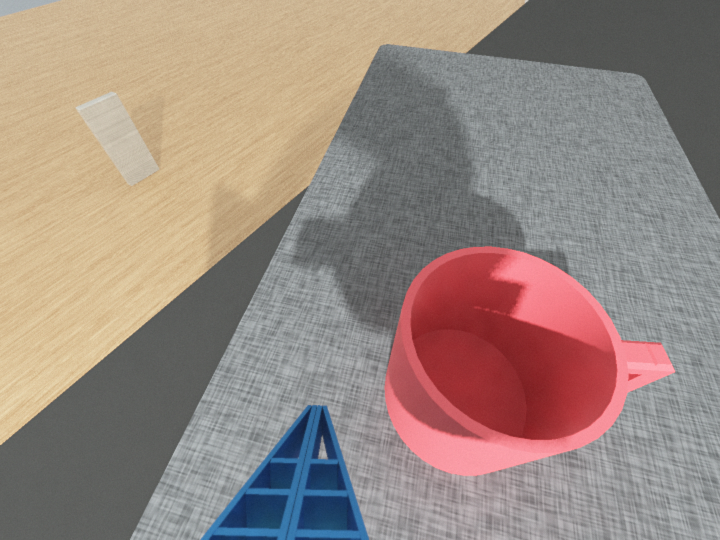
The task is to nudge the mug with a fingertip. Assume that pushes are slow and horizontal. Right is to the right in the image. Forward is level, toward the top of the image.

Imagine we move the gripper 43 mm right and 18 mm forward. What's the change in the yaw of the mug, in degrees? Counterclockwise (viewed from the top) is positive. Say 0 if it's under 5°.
0

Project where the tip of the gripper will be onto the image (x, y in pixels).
(429, 371)

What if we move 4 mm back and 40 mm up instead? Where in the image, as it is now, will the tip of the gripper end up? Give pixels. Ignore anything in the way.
(302, 403)

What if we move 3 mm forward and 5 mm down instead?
(319, 413)

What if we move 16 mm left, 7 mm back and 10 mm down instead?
(274, 444)

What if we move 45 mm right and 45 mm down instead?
(420, 441)

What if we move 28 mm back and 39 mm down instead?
(320, 515)

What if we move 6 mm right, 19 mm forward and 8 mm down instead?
(336, 375)
